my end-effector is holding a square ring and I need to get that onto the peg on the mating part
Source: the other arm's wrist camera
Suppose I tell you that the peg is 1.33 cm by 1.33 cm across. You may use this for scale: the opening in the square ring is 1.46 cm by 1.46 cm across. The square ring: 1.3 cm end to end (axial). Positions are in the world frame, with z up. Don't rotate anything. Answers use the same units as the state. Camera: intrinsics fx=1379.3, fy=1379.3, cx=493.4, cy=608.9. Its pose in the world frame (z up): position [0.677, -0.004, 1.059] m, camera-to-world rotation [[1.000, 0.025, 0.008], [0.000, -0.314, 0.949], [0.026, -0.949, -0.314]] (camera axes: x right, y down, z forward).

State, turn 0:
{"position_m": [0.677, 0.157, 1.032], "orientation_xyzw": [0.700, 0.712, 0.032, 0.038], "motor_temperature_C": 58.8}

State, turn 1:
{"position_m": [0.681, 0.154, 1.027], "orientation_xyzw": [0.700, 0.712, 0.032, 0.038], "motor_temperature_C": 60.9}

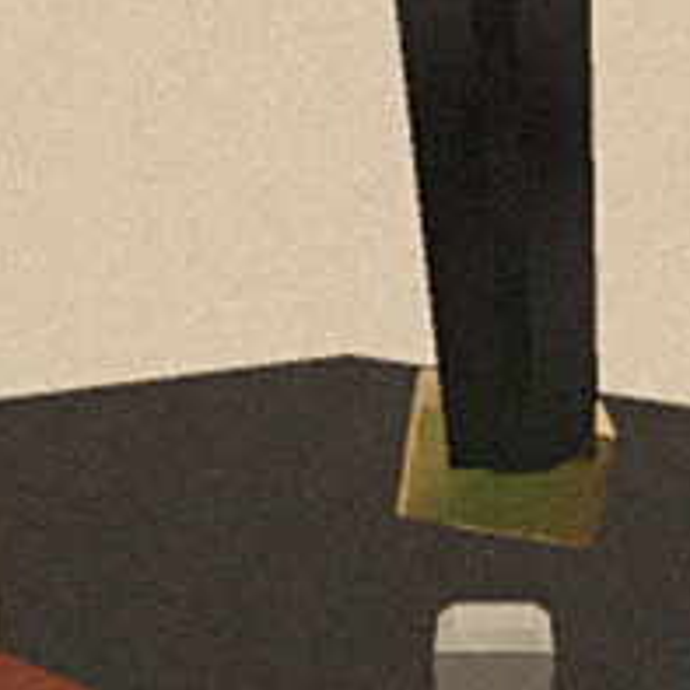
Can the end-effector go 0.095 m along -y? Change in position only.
[0.000, -0.095, 0.000]

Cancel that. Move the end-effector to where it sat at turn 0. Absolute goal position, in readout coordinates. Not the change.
[0.677, 0.157, 1.032]
